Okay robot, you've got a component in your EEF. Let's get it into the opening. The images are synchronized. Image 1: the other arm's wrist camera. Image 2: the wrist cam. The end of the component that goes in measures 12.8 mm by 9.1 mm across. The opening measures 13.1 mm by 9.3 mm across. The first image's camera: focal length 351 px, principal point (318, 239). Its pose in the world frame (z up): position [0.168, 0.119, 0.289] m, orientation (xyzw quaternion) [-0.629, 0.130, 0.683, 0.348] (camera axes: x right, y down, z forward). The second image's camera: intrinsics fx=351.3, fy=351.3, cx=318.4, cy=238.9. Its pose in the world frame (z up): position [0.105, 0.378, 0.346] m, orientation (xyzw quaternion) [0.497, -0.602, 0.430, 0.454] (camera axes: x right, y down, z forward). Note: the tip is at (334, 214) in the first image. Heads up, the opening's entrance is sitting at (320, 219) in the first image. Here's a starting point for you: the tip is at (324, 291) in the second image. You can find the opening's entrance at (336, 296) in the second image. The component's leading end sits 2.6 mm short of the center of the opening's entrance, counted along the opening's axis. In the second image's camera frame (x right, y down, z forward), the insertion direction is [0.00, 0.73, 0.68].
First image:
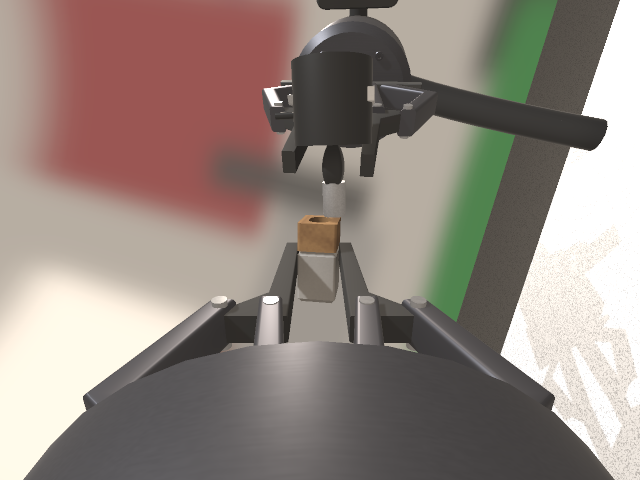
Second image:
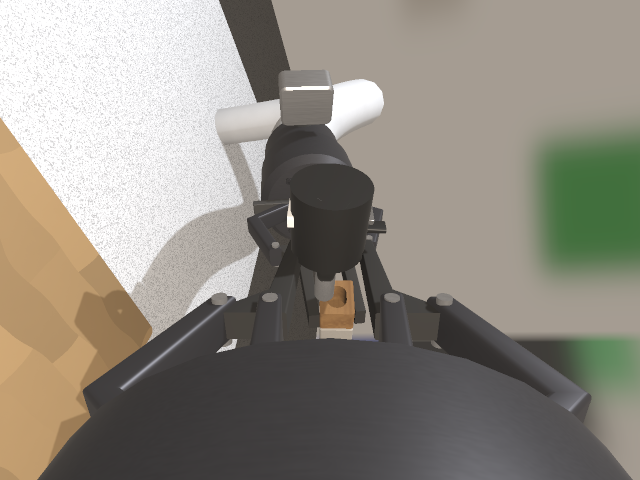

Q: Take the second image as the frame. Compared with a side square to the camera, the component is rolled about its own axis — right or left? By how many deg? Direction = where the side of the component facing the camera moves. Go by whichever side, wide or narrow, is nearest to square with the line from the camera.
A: Right, 3°
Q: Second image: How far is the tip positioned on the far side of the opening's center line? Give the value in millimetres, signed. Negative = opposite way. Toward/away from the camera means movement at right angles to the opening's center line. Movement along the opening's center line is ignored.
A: 0.8
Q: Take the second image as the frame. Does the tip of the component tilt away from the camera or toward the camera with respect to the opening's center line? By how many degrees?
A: Toward, 3°
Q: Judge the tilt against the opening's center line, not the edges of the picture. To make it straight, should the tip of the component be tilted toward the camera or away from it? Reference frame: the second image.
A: The tip should be tilted 3° away from the camera.
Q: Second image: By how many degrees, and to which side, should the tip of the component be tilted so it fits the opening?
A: 2° to the right
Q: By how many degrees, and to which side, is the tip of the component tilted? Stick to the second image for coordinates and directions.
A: 2° to the left
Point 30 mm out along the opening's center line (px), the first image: (321, 147)
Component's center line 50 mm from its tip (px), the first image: (332, 86)
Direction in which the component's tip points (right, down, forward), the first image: [0.03, 0.96, 0.27]
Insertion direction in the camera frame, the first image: [-0.02, 0.97, 0.24]
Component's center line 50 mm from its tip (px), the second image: (330, 204)
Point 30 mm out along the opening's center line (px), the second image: (339, 252)
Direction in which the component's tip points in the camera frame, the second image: [-0.04, 0.76, 0.65]
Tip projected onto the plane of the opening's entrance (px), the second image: (323, 294)
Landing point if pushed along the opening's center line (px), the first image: (334, 220)
